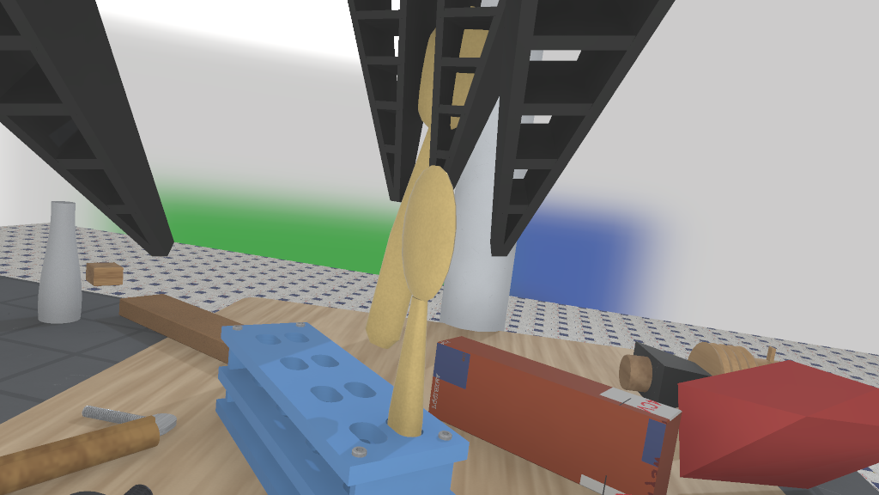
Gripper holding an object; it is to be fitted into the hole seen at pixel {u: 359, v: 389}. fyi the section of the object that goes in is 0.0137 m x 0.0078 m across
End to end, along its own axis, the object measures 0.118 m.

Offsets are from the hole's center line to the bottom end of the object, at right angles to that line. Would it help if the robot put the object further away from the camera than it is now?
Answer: Yes

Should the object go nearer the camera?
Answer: No

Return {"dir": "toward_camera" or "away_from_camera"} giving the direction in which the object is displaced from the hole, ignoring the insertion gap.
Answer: {"dir": "toward_camera"}

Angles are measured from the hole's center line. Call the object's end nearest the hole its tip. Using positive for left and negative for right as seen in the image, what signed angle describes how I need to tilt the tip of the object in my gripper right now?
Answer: -8°

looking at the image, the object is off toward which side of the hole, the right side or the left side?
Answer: the right side
